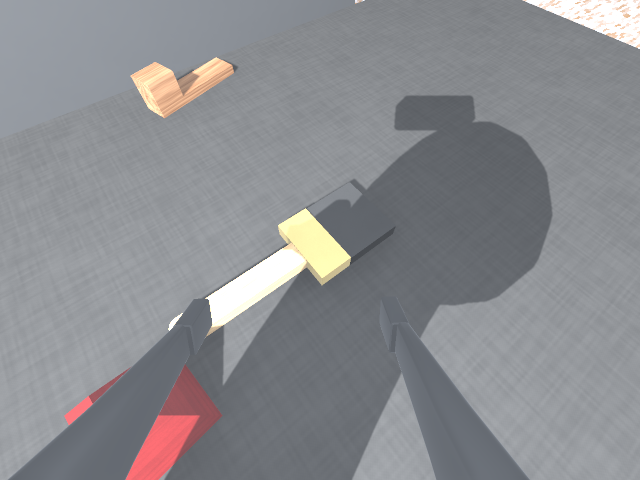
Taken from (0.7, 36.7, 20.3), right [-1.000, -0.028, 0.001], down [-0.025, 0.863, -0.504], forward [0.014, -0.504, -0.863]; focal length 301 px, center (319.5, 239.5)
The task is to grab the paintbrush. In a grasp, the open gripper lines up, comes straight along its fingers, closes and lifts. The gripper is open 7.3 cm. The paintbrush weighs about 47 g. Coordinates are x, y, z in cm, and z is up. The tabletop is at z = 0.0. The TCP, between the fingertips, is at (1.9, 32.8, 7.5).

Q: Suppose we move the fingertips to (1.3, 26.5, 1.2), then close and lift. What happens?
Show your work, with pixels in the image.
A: Open fingertips: (265, 252) and (367, 251)
Their height above the table: 1.2 cm
Way in: a finger hits the paintbrush at (260, 266).
Answer: A finger hits the paintbrush on the way in.

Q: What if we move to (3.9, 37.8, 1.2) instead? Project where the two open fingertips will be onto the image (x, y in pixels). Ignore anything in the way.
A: (190, 438) and (328, 437)

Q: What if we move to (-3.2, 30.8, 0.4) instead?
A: (326, 315) and (436, 314)

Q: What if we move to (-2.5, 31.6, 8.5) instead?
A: (312, 279) and (485, 277)

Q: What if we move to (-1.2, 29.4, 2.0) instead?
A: (296, 286) and (409, 285)
